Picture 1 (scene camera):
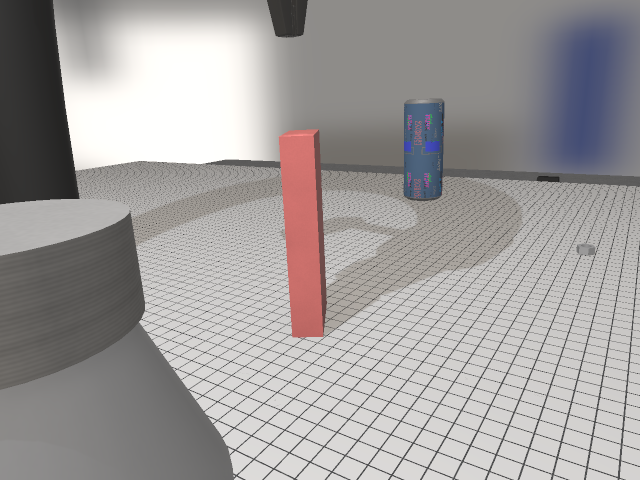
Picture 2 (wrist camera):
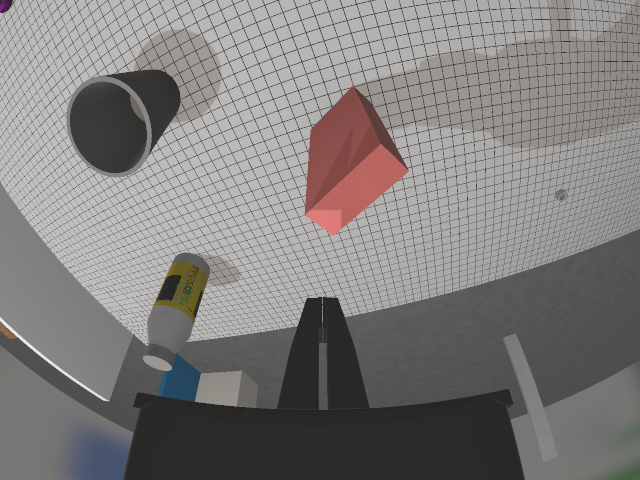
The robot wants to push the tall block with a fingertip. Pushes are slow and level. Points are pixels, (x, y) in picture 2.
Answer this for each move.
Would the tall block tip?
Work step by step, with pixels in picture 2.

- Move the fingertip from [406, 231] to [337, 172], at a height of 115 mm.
Center of mass: [345, 143]
The push is 115 mm up, and the edge of the base is 10 mm past the center of mass.
Tipping takes table friction over about 0.1, and most tables have more.
Answer: Yes.
